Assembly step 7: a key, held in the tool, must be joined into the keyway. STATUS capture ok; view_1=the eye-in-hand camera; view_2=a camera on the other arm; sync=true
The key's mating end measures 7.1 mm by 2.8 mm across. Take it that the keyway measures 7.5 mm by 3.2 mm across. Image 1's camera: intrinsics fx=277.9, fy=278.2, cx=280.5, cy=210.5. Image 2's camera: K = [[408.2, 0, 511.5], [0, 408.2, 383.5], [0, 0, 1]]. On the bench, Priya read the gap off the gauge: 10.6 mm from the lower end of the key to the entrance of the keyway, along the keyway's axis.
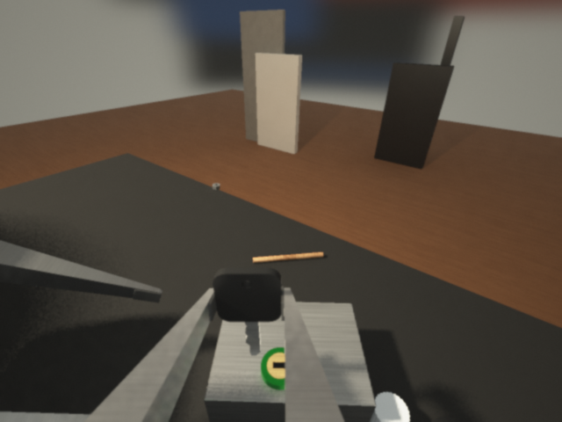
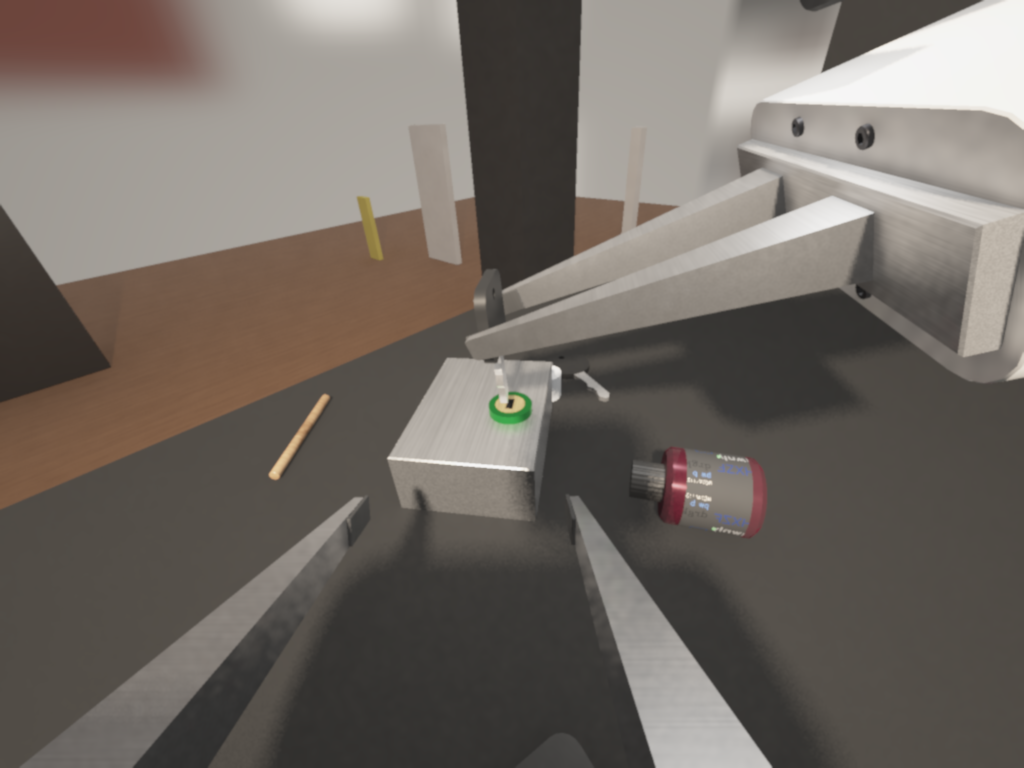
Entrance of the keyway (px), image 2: (510, 403)
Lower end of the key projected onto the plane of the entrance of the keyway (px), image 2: (505, 421)
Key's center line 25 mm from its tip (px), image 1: (250, 317)
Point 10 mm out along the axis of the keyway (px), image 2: (508, 385)
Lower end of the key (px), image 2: (504, 401)

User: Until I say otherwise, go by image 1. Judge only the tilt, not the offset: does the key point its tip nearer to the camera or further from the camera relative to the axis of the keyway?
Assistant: Nearer
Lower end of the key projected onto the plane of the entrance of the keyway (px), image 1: (254, 365)

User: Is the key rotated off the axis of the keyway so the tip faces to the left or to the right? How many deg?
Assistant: Right, 1 degree
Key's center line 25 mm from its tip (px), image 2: (496, 347)
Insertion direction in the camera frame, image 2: [0.05, 0.83, 0.55]

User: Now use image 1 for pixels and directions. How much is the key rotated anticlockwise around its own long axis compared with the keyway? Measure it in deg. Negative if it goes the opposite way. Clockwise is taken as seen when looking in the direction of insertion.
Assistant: 1

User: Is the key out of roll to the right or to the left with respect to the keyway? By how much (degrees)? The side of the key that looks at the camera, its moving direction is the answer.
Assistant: Right, 1 degree
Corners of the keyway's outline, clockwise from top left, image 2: (508, 398), (515, 399), (512, 409), (505, 408)
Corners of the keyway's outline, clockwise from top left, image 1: (272, 361), (287, 362), (287, 368), (272, 368)
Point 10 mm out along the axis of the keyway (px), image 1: (280, 353)
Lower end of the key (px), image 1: (253, 353)
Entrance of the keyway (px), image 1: (280, 365)
